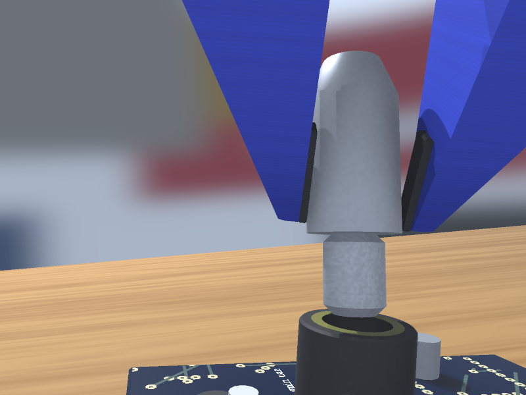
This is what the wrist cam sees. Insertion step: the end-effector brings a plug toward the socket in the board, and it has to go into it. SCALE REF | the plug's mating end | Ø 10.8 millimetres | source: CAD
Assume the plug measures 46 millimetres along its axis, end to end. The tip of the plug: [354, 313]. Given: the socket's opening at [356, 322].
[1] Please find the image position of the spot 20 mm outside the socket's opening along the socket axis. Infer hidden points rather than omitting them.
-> [363, 202]
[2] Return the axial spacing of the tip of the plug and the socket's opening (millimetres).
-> 0.5
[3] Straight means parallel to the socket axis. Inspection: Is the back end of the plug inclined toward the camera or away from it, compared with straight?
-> The back end is inclined 4° away from the camera.
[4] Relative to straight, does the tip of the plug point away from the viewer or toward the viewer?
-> toward
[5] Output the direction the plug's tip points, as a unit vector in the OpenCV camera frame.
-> [-0.01, 0.99, -0.12]
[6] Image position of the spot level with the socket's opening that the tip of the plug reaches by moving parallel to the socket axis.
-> [354, 317]
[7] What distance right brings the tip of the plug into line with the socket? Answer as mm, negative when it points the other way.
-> 0.5
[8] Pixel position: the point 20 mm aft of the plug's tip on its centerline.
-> [352, 200]
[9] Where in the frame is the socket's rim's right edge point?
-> [393, 326]
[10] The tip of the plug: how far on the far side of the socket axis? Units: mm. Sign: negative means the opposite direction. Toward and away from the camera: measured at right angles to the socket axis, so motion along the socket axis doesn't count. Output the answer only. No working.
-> 3.4
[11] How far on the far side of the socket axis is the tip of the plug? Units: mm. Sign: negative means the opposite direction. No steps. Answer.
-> 3.4
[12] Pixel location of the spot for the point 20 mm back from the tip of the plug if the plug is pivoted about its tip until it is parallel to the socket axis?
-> [361, 199]
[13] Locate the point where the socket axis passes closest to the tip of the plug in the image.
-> [357, 318]
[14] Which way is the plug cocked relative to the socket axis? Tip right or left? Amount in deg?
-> 4° right
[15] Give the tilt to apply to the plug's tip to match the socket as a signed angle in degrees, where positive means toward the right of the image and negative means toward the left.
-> -4°
